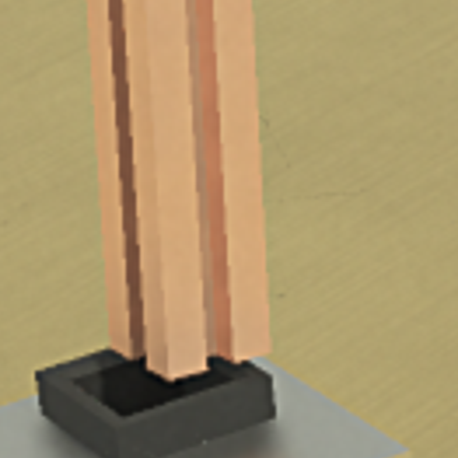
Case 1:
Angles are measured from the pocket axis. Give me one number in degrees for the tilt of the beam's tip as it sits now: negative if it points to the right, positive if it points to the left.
+4°
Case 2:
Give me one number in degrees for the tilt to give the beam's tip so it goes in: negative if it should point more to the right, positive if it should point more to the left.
-4°
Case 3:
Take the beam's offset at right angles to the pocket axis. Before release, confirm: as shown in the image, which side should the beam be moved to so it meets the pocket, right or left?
Left
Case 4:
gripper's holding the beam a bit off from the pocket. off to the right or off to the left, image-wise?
to the right
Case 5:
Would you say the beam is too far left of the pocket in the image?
No
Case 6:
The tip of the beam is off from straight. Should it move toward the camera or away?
away
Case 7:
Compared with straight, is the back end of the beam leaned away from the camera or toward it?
Away from the camera
